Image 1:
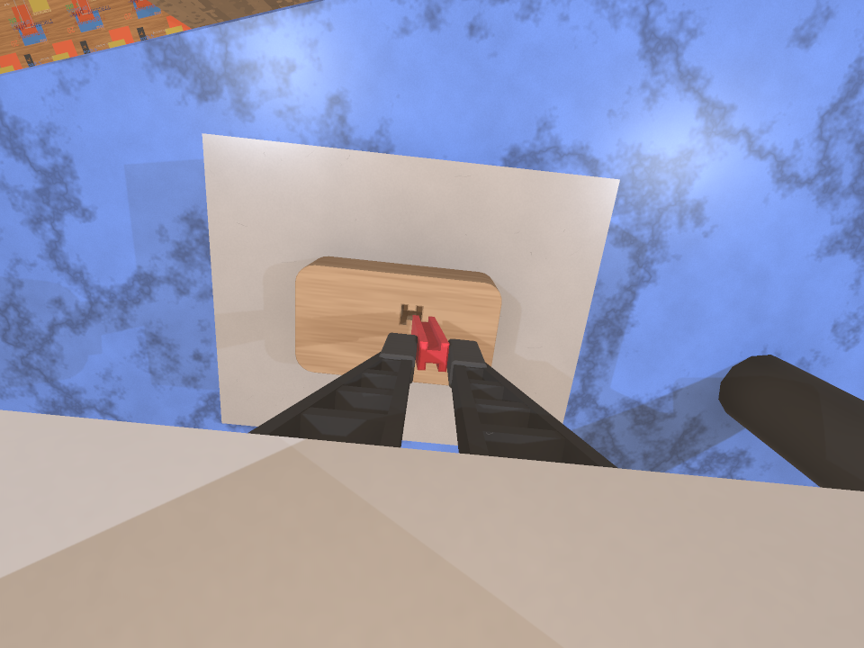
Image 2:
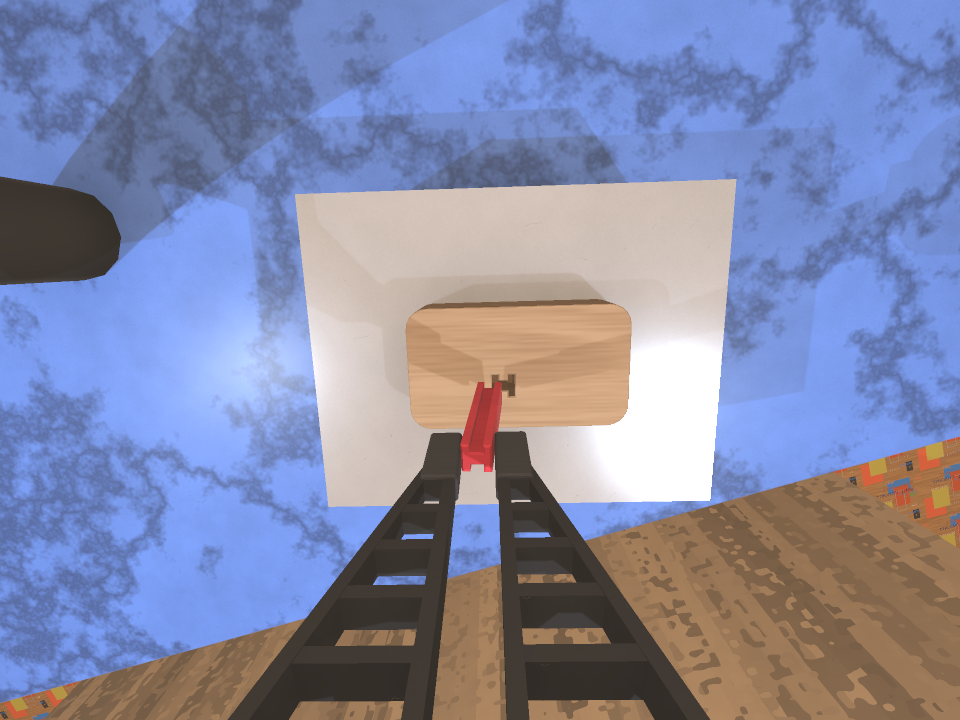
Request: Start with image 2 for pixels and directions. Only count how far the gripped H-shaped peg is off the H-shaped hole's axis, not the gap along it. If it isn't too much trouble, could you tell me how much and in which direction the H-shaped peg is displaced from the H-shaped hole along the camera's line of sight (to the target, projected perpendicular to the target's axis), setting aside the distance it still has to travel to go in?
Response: 0.7 mm toward the camera
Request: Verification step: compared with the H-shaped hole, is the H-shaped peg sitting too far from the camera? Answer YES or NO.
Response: NO
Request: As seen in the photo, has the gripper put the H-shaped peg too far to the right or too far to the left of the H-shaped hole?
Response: It has put it too far to the left.
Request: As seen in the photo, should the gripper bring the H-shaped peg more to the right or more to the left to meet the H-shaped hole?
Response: It should bring it more to the right.
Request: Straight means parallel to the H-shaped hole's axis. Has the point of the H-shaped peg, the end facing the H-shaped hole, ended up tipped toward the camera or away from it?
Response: Toward the camera
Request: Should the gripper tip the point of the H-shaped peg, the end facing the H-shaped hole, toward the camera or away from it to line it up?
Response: Away from it
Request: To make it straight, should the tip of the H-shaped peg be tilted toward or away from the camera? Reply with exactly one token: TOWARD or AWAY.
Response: AWAY
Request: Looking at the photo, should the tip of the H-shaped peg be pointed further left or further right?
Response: It should be pointed further left.
